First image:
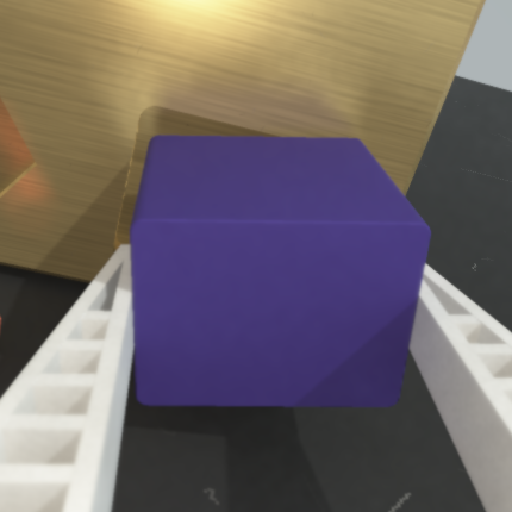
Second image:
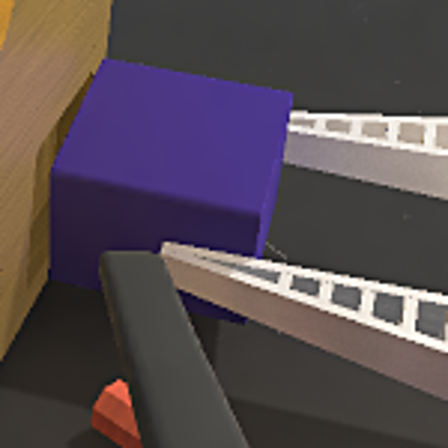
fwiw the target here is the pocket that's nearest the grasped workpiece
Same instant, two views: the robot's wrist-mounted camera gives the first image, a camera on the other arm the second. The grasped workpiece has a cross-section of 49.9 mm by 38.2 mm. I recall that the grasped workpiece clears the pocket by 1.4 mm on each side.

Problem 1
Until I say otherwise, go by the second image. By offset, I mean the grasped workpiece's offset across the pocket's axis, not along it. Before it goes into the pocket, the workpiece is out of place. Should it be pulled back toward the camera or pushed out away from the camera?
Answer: Pulled back
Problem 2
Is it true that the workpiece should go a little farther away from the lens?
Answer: No
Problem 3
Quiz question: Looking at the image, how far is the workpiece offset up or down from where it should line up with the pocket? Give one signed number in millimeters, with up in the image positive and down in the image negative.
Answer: +4 mm
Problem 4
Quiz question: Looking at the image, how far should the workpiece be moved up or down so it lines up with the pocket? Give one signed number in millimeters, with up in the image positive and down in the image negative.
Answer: -4 mm
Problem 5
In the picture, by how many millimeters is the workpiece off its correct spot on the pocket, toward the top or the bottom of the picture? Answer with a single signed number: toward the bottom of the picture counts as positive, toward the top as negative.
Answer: -4 mm
